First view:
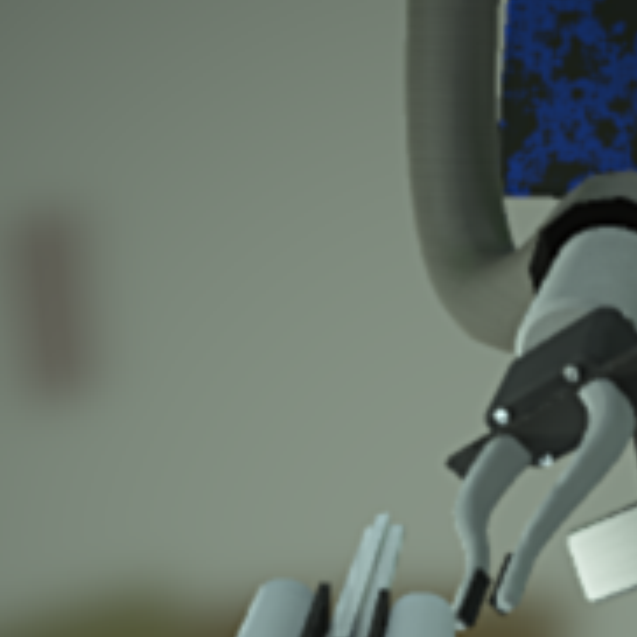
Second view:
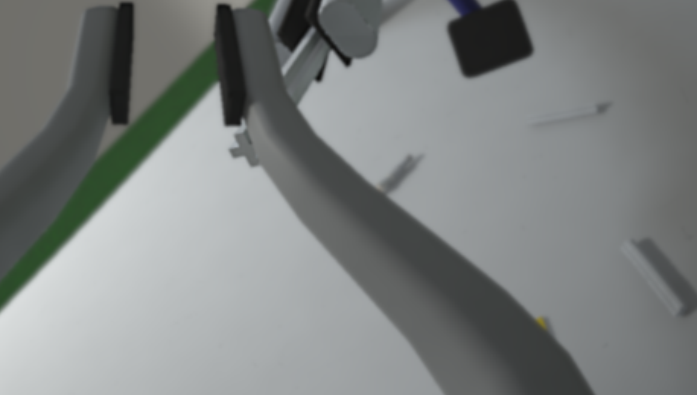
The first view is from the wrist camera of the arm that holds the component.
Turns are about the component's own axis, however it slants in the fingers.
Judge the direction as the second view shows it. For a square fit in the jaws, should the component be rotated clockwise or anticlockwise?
anticlockwise

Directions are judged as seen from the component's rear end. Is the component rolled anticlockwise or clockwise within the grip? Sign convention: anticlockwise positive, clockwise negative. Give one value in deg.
10

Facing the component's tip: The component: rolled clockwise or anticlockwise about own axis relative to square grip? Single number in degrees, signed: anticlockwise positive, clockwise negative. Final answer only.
-10

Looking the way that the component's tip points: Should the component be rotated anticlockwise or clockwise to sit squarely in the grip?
clockwise
